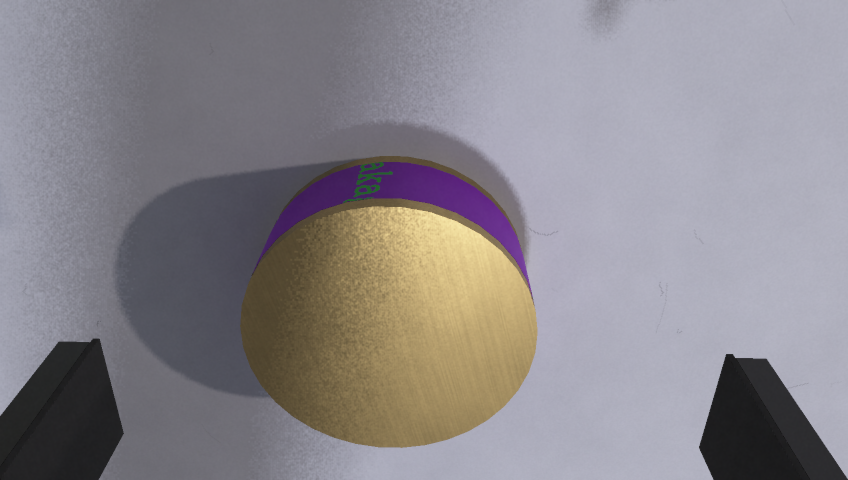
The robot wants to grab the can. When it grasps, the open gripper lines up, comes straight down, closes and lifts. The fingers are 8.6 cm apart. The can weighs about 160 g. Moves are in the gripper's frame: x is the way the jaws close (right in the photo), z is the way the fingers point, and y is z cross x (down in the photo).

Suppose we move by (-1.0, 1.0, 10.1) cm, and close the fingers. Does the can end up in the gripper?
No

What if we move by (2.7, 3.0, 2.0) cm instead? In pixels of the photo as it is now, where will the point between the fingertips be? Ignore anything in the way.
(554, 446)

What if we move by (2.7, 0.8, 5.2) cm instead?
(542, 261)

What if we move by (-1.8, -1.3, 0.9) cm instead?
(290, 281)

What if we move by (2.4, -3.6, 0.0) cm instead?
(616, 164)

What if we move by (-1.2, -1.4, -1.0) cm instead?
(313, 360)
